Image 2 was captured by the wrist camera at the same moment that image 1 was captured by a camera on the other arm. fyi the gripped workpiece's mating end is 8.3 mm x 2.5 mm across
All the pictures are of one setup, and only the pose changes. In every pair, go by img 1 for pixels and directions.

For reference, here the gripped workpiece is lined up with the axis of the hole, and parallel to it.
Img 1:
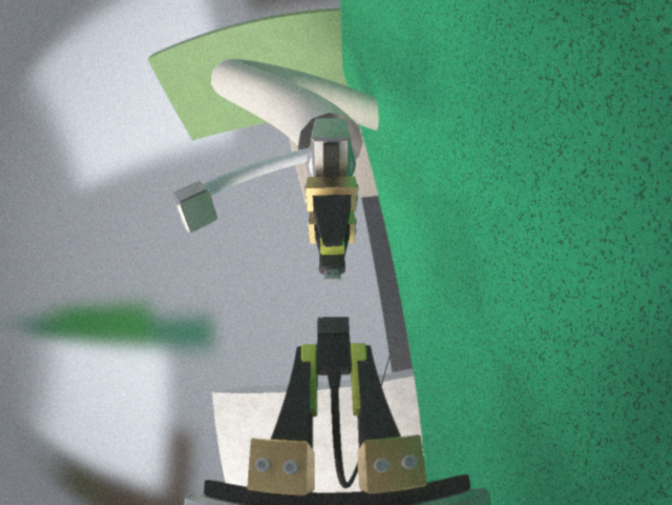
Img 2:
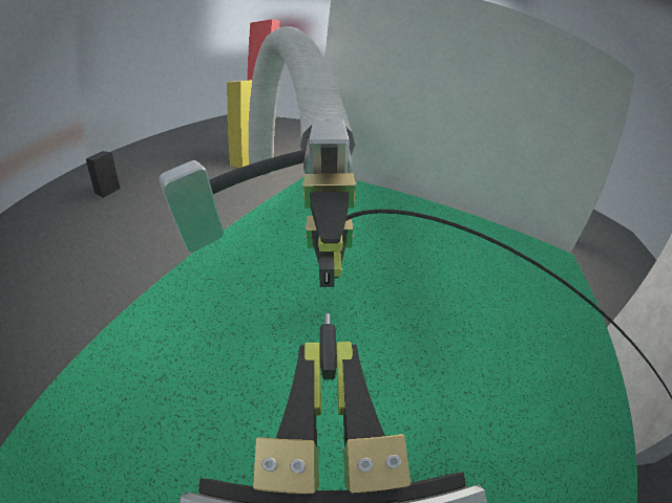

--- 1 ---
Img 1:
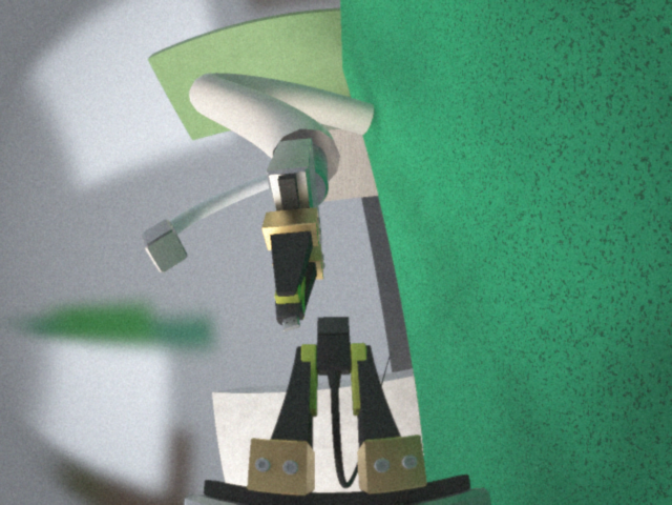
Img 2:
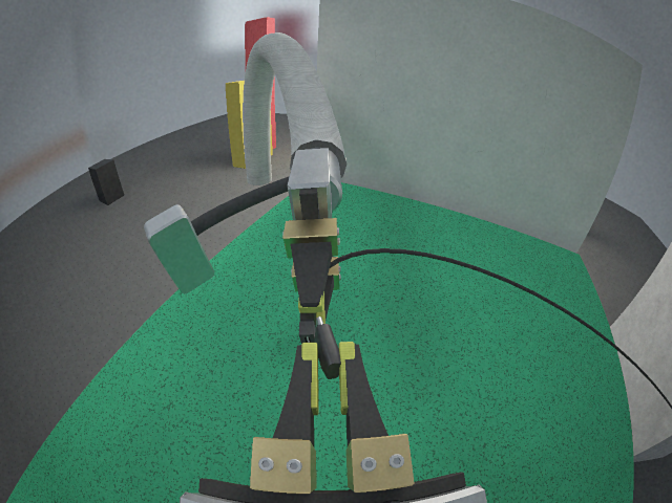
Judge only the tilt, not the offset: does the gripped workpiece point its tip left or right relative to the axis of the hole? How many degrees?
10° right
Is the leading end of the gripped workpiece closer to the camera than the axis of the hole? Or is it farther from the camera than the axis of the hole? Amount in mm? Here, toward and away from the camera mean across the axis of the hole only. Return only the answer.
9 mm farther
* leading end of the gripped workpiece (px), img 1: [291, 328]
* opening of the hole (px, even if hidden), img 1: [333, 321]
